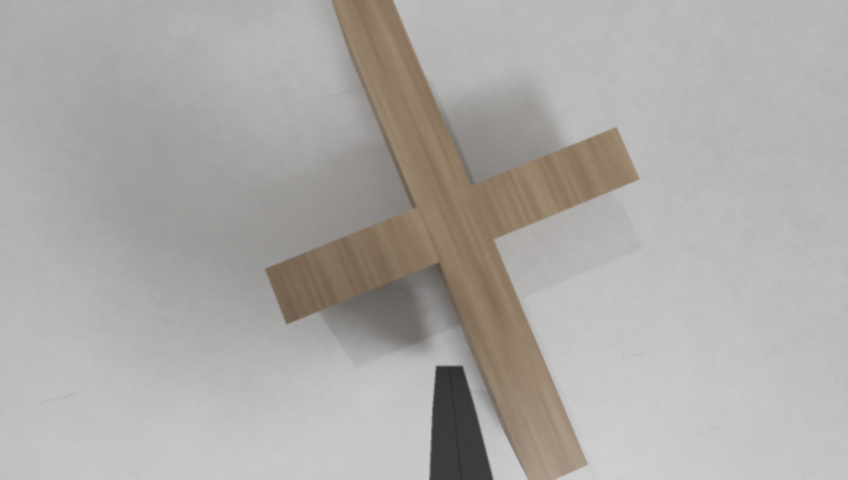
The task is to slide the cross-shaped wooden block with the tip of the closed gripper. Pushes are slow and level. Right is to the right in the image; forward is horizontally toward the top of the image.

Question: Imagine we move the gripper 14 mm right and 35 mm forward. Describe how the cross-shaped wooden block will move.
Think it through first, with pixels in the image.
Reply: The push goes from [447, 381] to [489, 273].
In the image, it goes mostly up.
The center of mass is at [450, 228].
The push's line passes right of the center of mass.
Pushing up, right of the center of mass, turns it counterclockwise.
Answer: It slides, and turns counterclockwise by about 15° (seen from above).

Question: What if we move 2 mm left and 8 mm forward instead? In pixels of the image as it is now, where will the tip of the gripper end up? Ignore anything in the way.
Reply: [441, 356]

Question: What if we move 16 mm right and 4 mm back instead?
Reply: [496, 392]
